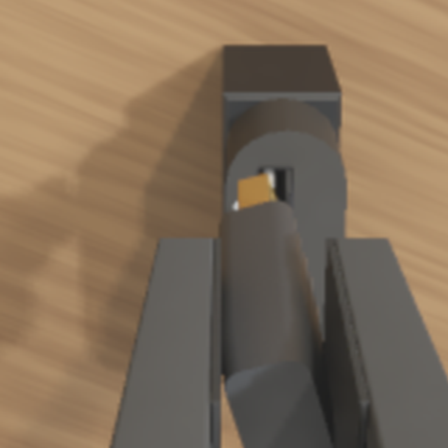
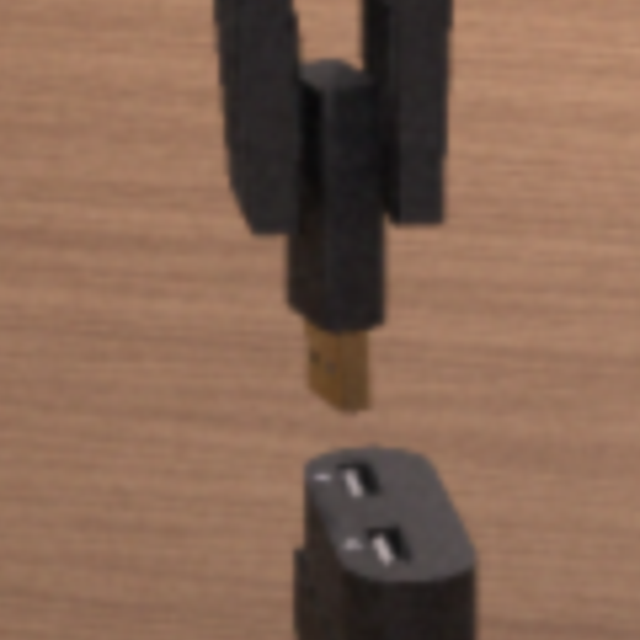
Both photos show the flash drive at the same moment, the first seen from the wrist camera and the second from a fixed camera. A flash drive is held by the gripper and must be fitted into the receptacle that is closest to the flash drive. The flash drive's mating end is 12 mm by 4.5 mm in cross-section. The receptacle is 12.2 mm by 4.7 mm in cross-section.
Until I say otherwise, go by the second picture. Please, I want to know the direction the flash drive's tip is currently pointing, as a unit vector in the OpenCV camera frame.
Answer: [0.01, 0.86, 0.51]
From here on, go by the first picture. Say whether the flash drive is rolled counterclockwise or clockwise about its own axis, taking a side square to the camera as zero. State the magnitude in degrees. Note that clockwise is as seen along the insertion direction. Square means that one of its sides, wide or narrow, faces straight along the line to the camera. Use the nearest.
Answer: Counterclockwise, 11°
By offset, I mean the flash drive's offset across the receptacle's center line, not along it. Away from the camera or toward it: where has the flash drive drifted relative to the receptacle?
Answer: Toward it
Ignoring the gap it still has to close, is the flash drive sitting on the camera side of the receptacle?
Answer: Yes
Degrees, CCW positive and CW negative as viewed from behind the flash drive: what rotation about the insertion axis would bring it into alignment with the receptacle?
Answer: -16°
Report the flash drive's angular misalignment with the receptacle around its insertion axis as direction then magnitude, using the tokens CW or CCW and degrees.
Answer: CCW 16
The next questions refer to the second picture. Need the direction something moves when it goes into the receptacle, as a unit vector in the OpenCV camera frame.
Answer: [0.01, 0.86, 0.51]
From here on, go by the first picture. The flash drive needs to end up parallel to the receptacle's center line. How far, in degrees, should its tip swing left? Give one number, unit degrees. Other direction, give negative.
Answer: 0
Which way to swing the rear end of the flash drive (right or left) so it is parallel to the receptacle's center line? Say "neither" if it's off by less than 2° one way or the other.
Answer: neither
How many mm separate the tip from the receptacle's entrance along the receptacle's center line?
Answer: 10.3 mm
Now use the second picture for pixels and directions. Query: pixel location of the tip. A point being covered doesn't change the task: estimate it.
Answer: (338, 399)
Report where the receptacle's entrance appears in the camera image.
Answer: (359, 478)
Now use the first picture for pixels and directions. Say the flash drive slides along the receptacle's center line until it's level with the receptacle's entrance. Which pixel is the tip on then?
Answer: (260, 182)
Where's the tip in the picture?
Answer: (263, 213)
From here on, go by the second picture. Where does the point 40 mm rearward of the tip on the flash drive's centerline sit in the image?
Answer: (332, 114)
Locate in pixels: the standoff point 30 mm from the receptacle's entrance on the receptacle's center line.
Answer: (355, 268)
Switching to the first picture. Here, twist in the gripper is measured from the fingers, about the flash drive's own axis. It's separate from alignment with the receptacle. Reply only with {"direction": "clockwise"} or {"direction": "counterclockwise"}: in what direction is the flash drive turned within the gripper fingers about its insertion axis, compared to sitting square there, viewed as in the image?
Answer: {"direction": "counterclockwise"}
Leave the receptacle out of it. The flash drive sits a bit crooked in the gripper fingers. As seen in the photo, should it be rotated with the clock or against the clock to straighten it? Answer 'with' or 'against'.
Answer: with
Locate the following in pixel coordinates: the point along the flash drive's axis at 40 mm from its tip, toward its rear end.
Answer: (277, 389)
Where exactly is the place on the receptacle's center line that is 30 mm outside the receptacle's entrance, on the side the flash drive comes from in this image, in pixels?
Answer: (286, 313)
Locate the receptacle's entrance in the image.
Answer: (274, 205)
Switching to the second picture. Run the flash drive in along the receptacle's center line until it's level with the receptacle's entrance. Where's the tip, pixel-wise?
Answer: (340, 469)
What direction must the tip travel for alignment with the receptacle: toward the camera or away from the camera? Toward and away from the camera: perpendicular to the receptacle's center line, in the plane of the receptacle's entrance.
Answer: Toward
